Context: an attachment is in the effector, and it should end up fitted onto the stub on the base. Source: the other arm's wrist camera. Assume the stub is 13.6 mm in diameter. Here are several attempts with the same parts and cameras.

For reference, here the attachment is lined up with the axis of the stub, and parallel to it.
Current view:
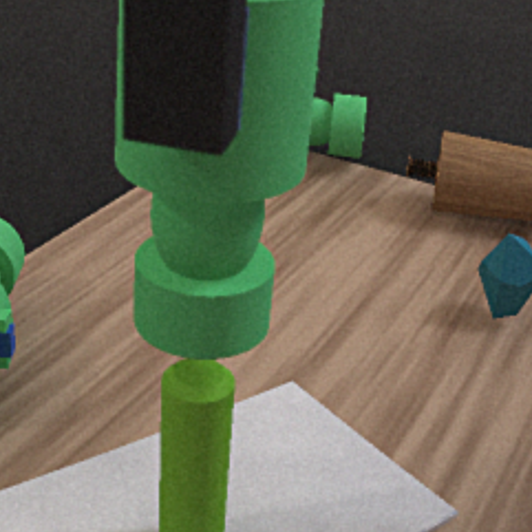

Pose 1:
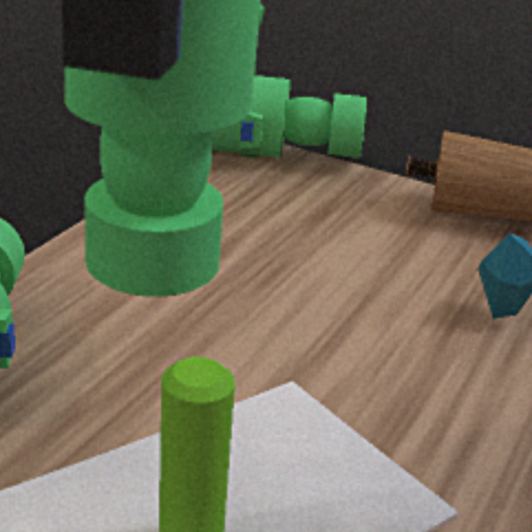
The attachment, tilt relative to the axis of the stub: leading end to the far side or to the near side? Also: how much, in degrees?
0.0°

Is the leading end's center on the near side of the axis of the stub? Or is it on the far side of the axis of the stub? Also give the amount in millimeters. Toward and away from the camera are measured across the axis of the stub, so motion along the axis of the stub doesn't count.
far side, 6.6 mm

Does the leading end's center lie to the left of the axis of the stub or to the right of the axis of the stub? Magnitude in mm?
left, 9.2 mm
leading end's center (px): (152, 262)
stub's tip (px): (198, 371)
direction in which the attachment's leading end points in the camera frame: [-0.09, 0.91, 0.41]

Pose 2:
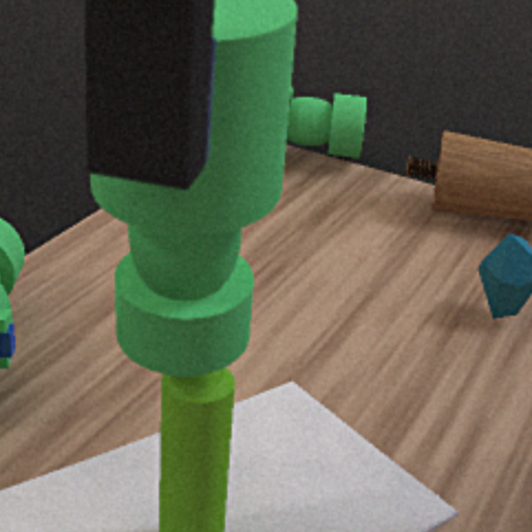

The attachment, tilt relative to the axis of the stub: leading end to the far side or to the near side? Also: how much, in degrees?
far side, 4.8°

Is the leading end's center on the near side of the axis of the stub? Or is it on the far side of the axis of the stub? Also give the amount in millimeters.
far side, 0.8 mm

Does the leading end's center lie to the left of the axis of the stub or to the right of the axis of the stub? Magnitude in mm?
left, 3.2 mm
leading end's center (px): (183, 333)
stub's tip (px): (198, 371)
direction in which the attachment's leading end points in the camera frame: [-0.08, 0.87, 0.49]

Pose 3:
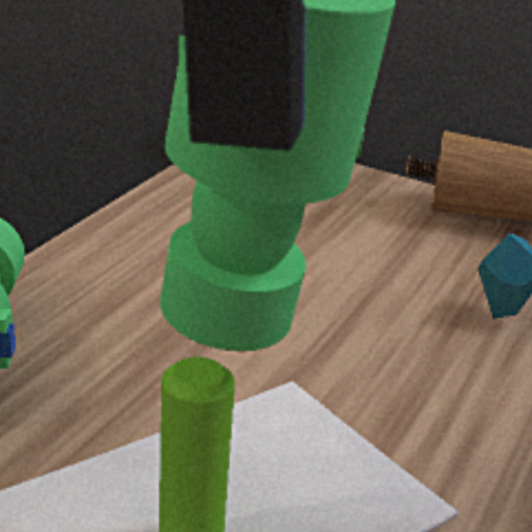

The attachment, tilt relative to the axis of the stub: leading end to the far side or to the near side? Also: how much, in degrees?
far side, 1.6°

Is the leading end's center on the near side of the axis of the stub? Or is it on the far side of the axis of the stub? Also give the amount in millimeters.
far side, 2.9 mm

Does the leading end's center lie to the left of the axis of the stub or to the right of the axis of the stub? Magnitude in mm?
right, 4.2 mm
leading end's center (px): (225, 311)
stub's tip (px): (198, 371)
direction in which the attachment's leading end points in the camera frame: [-0.20, 0.88, 0.43]

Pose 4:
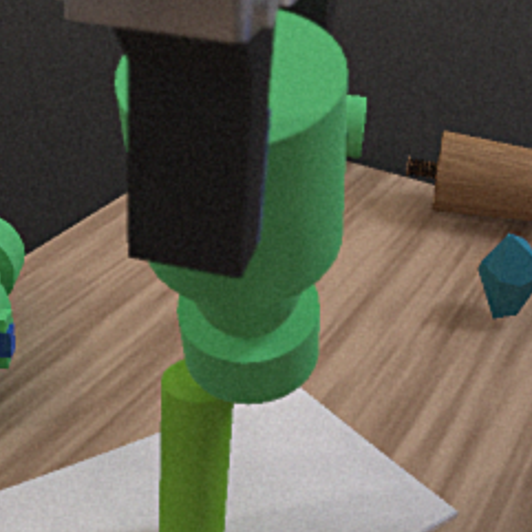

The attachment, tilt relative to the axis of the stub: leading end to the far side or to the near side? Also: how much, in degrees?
far side, 19.4°

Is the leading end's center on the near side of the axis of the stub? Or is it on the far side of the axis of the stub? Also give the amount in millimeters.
near side, 1.6 mm

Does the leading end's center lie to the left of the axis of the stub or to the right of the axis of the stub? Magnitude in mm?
right, 9.2 mm
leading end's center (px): (251, 349)
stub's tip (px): (198, 371)
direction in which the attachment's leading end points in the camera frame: [0.02, 0.72, 0.69]

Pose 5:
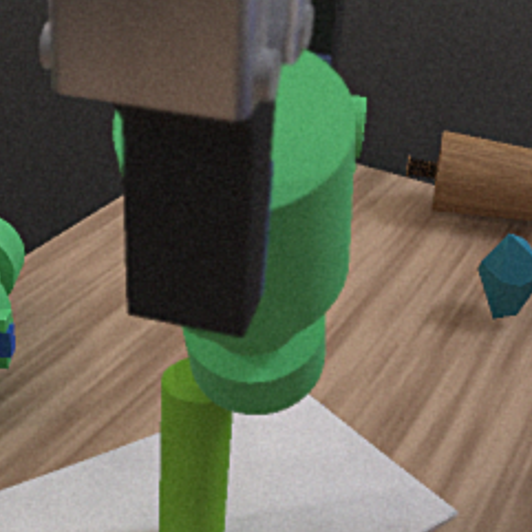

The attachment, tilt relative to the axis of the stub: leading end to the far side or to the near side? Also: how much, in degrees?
far side, 26.5°

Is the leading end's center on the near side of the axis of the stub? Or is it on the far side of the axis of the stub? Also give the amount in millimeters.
near side, 2.2 mm

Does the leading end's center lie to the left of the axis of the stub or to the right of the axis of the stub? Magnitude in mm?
right, 10.3 mm
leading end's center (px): (257, 355)
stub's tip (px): (198, 371)
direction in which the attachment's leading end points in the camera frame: [0.02, 0.63, 0.77]

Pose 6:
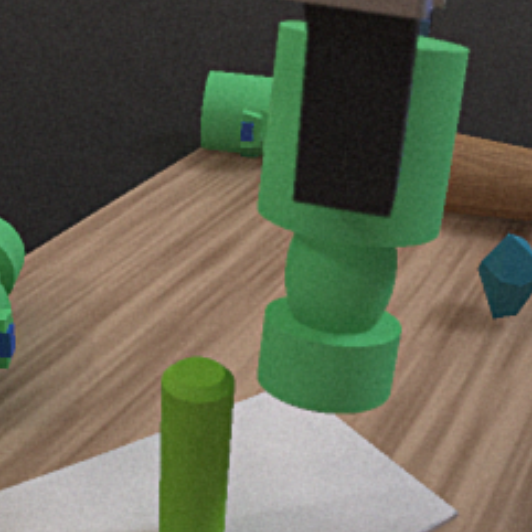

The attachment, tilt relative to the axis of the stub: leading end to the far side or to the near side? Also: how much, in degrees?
near side, 11.2°

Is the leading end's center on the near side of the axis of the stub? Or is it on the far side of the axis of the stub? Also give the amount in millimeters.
near side, 3.7 mm

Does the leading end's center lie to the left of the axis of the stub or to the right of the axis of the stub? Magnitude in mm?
right, 22.6 mm
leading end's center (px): (323, 384)
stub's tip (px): (198, 371)
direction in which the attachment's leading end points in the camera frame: [-0.13, 0.97, 0.23]

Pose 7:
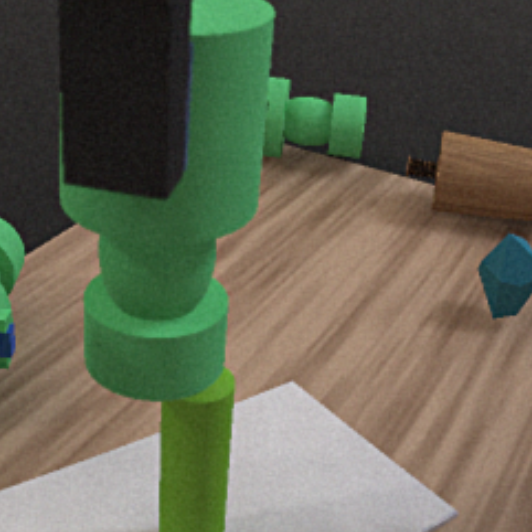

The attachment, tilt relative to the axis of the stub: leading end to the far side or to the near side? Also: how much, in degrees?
0.0°

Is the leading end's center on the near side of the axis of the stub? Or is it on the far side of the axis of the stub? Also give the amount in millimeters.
near side, 8.0 mm

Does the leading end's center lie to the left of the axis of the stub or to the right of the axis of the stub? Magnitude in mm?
left, 7.9 mm
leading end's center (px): (154, 359)
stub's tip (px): (198, 371)
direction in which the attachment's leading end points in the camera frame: [-0.09, 0.91, 0.41]
